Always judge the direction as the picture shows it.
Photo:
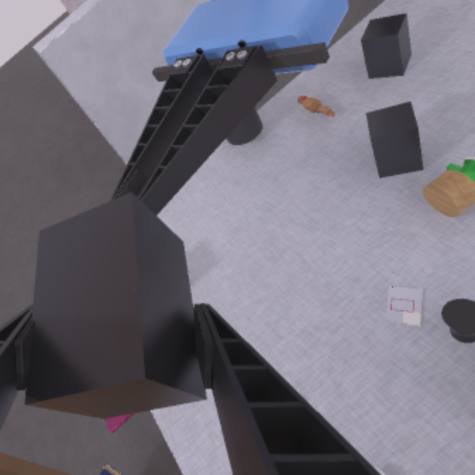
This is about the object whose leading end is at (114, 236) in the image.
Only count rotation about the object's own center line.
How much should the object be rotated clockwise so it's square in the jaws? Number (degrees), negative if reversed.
30
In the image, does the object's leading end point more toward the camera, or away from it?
away
